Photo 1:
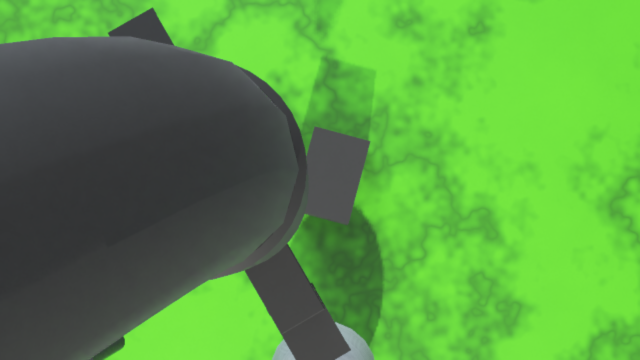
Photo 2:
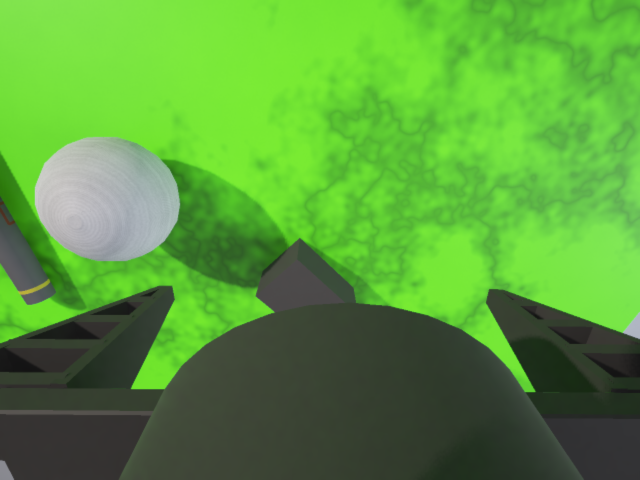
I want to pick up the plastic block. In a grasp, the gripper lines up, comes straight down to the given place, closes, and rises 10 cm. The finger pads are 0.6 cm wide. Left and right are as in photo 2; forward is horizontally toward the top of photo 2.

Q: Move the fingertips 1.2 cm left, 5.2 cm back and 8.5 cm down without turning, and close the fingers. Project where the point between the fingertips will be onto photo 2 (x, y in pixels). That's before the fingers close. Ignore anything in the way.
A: [306, 291]

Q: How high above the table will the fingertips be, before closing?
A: 0.8 cm

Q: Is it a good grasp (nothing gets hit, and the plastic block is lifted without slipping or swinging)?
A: Yes.

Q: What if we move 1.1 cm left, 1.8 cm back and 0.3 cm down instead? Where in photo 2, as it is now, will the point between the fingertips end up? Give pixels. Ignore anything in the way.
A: [300, 332]

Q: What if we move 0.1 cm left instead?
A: [328, 294]

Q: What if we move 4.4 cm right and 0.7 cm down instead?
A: [451, 282]

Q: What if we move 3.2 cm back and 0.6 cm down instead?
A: [329, 355]
